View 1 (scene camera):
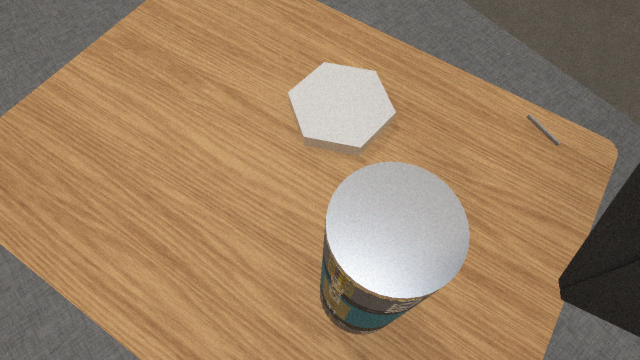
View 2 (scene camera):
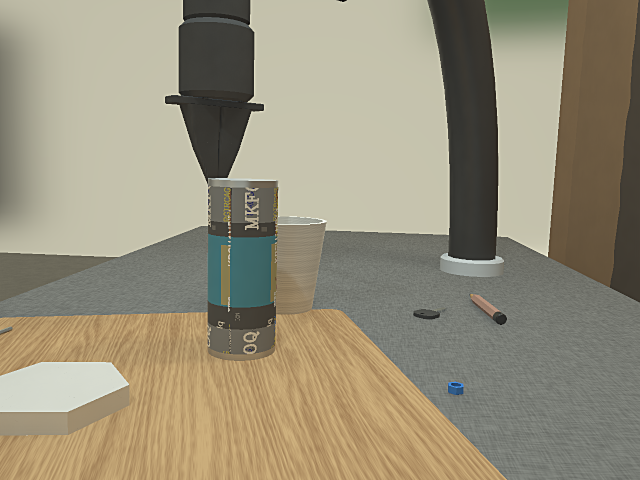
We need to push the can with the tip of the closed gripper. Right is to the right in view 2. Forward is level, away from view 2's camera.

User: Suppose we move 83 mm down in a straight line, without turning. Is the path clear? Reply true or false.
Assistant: true
